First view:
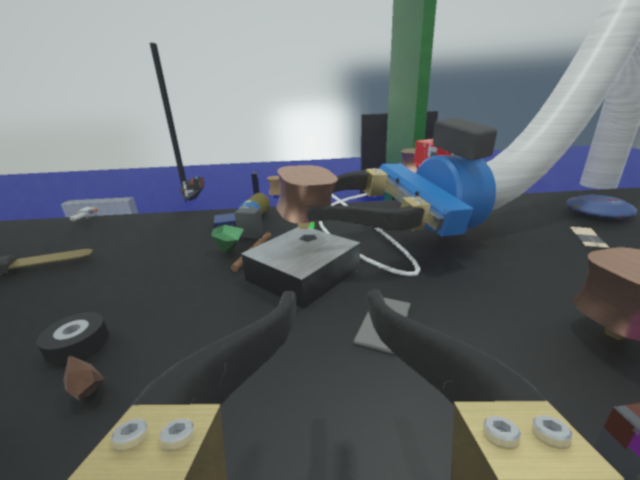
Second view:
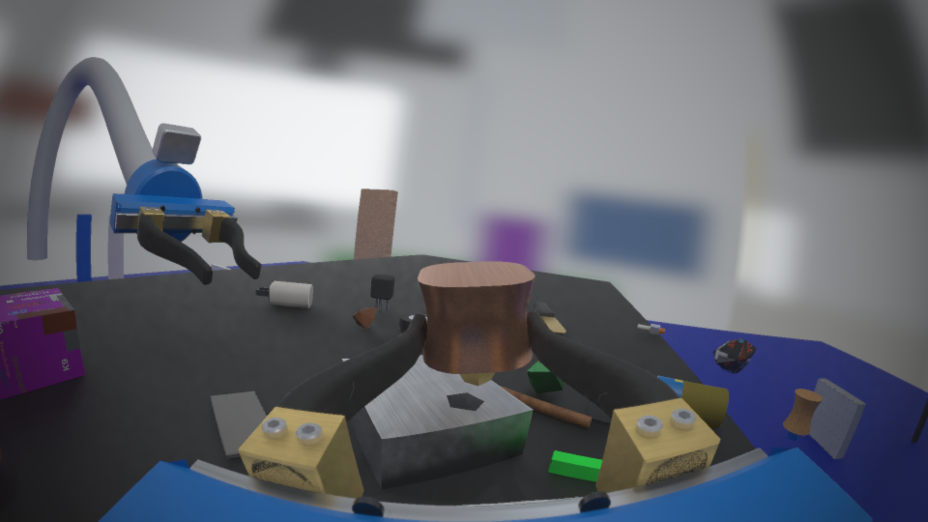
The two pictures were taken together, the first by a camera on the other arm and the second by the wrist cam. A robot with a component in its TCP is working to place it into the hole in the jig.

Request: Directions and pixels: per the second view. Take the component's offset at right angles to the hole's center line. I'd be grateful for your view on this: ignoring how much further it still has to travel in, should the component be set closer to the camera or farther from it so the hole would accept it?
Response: closer
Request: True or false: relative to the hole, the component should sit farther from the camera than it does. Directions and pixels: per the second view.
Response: False
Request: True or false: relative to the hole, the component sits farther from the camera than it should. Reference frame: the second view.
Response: True
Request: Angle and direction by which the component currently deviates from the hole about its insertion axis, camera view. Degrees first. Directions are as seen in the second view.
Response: 27° clockwise
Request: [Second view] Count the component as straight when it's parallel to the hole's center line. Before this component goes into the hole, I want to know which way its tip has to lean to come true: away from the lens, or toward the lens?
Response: Toward the lens
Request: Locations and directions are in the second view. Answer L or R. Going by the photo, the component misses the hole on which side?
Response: R
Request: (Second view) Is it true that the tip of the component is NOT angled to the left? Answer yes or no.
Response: yes
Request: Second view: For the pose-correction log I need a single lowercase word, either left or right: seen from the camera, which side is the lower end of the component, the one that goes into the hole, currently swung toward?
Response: right
